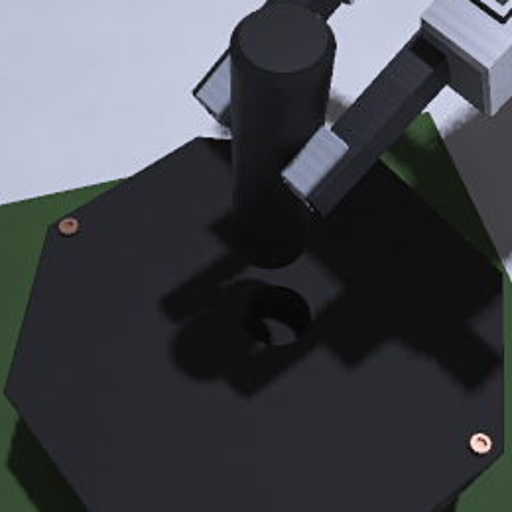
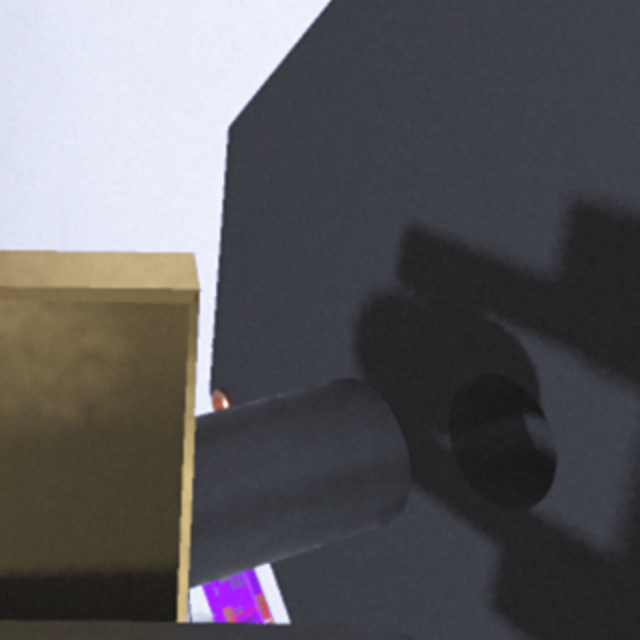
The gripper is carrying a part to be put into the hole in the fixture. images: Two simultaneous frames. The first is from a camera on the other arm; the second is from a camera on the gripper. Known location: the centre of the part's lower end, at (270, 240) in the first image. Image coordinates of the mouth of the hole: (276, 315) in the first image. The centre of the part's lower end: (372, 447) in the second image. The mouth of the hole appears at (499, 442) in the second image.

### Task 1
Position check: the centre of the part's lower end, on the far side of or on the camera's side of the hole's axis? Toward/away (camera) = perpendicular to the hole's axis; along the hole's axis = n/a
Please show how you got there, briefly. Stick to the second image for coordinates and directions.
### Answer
The second image: tip at (372, 447), hole at (499, 442)
The first image: tip at (270, 240), hole at (276, 315)
Let g be the gap along the axis, d the offset away from the second image's camera, and s the offset downward in the second image
s ≈ -4.8 mm
In the second image it looks 16.7 mm out along the axis: 0.73 g + 0.69 d + 0.01 s = 16.7
In the first image it looks 21.5 mm out along the axis: 0.51 g - 0.86 d - 0.07 s = 21.5
Solving: g = 29.6 mm, d = -7.1 mm
Answer: Camera's side
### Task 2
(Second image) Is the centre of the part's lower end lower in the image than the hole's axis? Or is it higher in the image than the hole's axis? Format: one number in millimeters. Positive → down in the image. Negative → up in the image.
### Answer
-4.8
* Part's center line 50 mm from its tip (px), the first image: (277, 120)
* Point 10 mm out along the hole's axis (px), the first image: (277, 298)
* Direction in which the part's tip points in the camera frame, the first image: [0.02, 0.31, 0.95]
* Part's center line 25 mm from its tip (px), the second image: (222, 492)
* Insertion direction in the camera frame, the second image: [0.88, -0.19, 0.43]
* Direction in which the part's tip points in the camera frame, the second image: [0.90, -0.21, 0.38]
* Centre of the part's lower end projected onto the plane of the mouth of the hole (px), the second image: (519, 404)
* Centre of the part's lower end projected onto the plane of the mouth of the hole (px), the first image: (266, 294)
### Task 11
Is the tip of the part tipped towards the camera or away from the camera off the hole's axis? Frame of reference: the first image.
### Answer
Away
